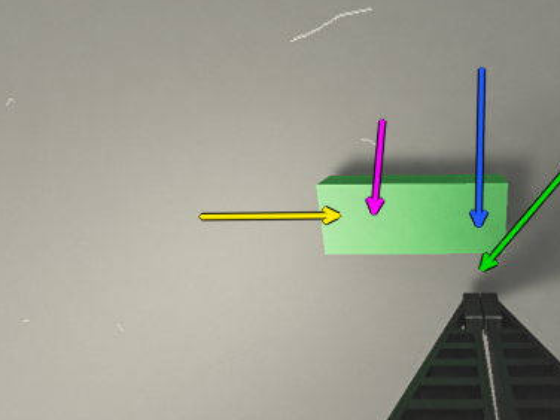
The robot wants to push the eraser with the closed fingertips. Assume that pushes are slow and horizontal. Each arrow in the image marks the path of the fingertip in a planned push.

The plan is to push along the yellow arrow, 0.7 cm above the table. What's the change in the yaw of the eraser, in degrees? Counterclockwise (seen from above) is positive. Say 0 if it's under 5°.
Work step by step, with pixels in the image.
The push goes from (202, 216) to (337, 215).
In the image, it goes mostly right.
The center of mass is at (415, 213).
The push's line passes through the center of mass.
Pushing right, through the center of mass, slides it with almost no turn.
Answer: 0
